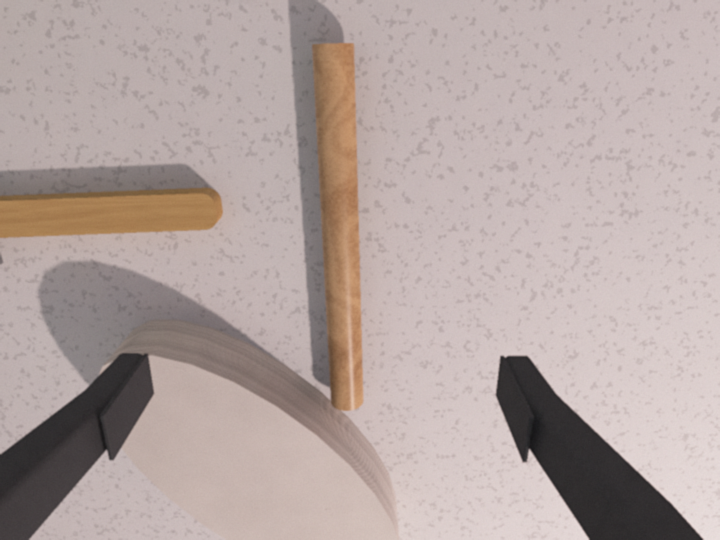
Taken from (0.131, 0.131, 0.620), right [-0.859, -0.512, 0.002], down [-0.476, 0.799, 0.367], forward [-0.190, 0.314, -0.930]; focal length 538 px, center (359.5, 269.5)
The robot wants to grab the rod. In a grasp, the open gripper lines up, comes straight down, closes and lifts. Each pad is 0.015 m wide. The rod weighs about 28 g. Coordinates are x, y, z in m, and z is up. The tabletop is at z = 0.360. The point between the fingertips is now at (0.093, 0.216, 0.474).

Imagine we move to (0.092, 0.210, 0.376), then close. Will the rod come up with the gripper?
No
